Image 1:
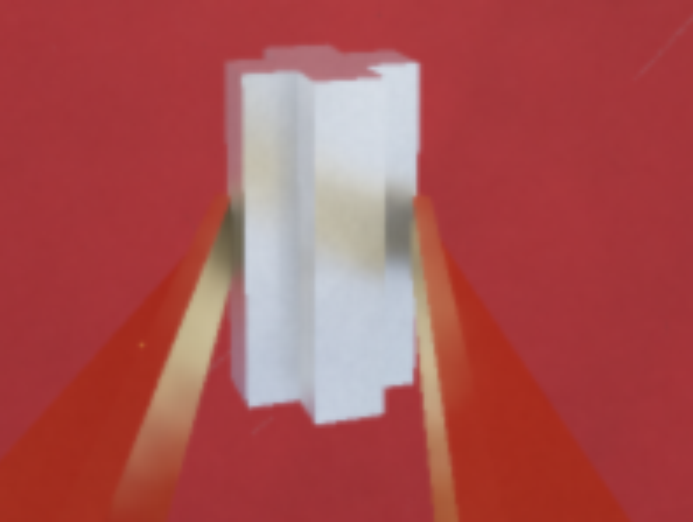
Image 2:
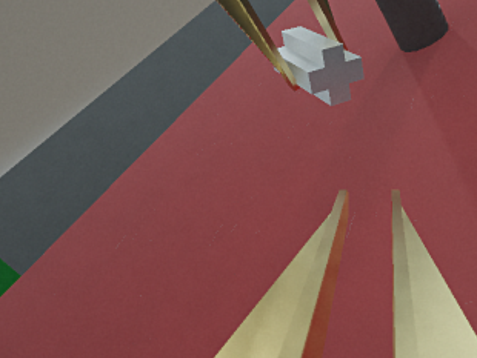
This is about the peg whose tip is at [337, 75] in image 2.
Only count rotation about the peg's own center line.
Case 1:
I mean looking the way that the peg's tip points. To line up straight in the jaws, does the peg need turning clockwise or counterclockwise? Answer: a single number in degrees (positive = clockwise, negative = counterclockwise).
+19.7

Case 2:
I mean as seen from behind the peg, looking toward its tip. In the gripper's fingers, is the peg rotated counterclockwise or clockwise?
Counterclockwise

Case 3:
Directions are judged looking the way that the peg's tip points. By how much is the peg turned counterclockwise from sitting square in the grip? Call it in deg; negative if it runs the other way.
+19.7
